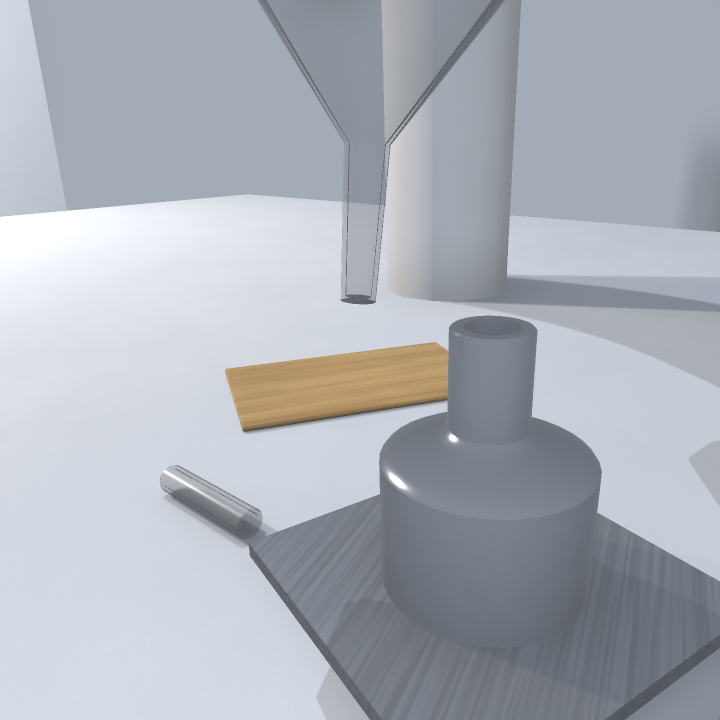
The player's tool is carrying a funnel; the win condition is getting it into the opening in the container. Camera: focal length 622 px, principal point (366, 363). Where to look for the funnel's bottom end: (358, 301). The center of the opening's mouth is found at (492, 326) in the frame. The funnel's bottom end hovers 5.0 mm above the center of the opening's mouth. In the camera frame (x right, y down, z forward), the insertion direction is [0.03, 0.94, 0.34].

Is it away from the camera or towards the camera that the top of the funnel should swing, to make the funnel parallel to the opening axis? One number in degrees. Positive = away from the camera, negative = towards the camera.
-4.8
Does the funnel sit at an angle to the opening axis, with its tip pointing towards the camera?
Yes
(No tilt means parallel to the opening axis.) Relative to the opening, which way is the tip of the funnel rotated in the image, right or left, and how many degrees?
Left, 4.6 degrees
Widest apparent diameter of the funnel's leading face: 35 px
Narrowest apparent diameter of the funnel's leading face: 6 px
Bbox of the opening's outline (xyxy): [463, 318, 522, 335]
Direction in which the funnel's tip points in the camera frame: [-0.06, 0.96, 0.27]
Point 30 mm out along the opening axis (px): (500, 145)
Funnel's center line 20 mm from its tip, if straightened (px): (354, 182)
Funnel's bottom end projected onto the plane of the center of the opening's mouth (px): (359, 328)
